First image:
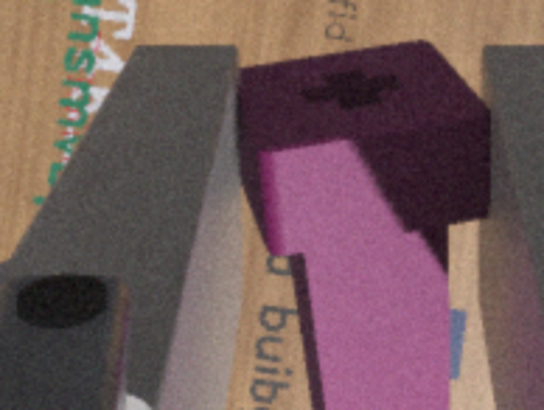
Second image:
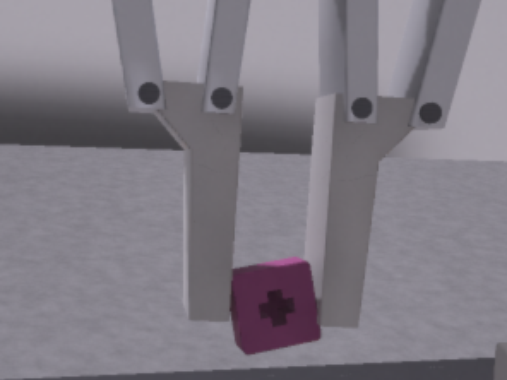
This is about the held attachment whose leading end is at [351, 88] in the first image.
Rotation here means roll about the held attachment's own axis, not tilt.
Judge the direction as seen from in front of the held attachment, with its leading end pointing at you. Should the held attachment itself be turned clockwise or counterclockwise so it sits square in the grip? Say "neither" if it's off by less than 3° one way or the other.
clockwise
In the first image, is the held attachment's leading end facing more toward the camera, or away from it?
toward
